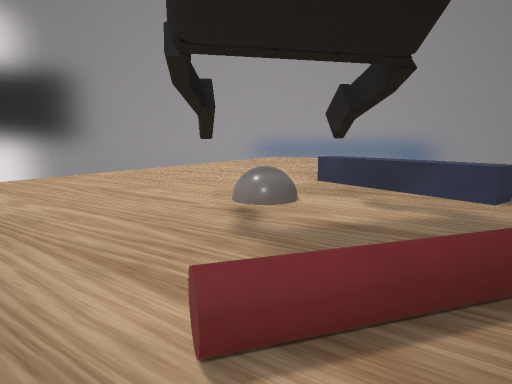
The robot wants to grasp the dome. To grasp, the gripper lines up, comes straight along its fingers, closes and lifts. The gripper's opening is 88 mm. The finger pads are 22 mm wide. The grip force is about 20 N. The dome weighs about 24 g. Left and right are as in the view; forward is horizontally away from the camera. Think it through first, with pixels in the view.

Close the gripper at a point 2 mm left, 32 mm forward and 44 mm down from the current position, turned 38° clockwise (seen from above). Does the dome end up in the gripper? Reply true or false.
Open fingertips: (221, 178) and (319, 183)
Their height above the table: 14 mm
Way in: clear.
The fingers overlap it by 23 mm from their tips.
Width at the pads: 52 mm
Once gripped, the pads press on it about 15° from head-on.
Weight: about 24 g
Center of mass: (264, 186)
The pads can hold that.
Answer: true
